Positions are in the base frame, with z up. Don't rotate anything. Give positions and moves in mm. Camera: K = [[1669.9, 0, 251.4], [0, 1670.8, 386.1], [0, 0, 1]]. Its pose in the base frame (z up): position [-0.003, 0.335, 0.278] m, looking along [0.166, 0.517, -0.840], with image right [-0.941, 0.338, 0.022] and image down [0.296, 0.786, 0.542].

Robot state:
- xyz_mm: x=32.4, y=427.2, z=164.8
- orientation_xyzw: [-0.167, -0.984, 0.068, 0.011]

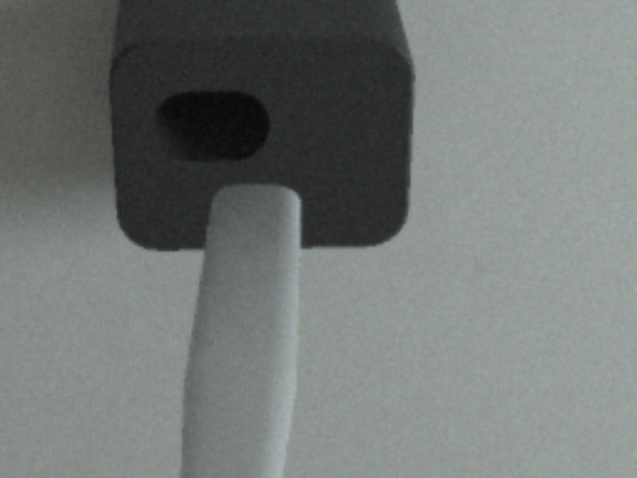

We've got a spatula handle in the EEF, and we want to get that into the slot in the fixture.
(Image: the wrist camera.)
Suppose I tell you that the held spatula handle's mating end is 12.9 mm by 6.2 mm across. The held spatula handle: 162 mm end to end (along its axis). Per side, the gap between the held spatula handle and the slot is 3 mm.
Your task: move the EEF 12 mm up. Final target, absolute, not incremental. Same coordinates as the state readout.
x=32.4, y=427.2, z=176.8
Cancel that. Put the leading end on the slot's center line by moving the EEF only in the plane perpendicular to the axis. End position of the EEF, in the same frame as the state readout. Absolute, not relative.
x=38.8, y=425.2, z=164.8
